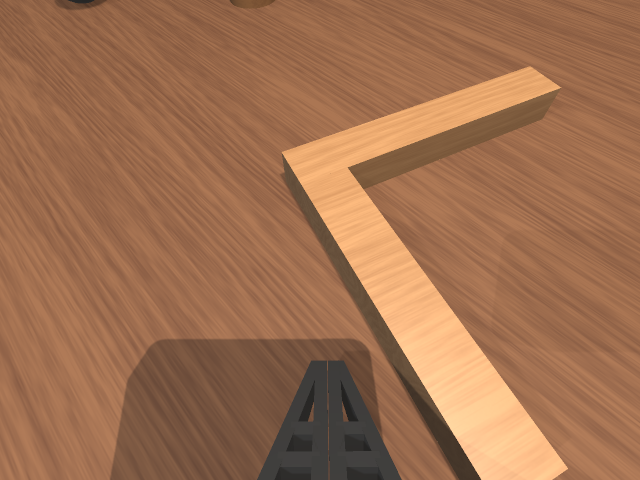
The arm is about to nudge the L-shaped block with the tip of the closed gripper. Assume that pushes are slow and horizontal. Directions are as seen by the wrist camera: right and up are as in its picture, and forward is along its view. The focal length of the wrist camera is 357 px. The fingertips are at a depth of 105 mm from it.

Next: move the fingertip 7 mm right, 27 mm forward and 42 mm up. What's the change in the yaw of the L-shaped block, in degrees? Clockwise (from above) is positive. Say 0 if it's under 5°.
0
